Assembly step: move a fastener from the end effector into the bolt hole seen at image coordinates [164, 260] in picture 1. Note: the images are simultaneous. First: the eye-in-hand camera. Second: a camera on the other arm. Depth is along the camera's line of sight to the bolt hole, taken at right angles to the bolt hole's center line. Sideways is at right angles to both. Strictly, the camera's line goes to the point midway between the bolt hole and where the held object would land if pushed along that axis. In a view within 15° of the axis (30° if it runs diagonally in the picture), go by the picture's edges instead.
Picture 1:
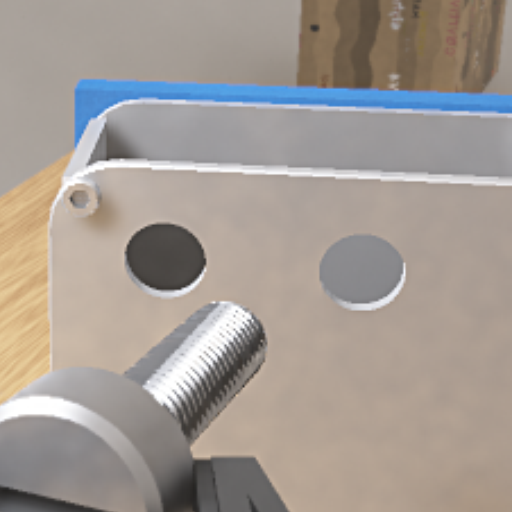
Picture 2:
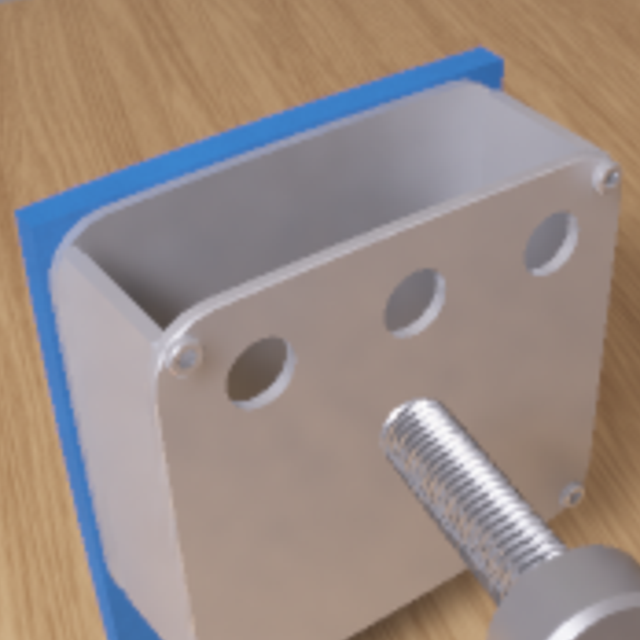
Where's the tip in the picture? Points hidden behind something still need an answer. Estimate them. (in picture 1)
(227, 340)
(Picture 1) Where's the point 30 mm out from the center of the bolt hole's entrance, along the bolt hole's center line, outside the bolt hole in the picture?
(145, 346)
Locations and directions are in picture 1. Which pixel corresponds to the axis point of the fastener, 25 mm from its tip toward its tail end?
(168, 397)
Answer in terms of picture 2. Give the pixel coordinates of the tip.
(415, 430)
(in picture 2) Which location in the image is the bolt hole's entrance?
(261, 373)
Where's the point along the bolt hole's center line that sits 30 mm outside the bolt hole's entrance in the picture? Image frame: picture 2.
(374, 476)
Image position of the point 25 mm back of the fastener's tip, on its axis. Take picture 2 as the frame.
(486, 520)
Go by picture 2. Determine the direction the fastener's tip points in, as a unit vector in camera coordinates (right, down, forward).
[-0.48, -0.53, 0.70]
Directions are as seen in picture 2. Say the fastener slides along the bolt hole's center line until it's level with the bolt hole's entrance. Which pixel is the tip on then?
(319, 349)
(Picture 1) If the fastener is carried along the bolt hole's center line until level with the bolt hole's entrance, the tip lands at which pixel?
(235, 267)
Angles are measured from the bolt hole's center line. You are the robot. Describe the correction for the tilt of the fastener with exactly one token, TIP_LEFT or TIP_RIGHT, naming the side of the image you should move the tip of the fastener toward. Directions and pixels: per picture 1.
TIP_LEFT
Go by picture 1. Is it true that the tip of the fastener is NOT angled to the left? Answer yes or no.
yes
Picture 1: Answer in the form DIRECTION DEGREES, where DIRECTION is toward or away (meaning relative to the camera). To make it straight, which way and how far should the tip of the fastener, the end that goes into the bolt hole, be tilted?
toward 7
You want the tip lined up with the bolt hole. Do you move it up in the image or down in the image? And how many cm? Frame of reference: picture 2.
Down, 0.9 cm
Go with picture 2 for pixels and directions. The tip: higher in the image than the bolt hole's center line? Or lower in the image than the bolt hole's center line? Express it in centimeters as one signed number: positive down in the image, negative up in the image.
-0.9
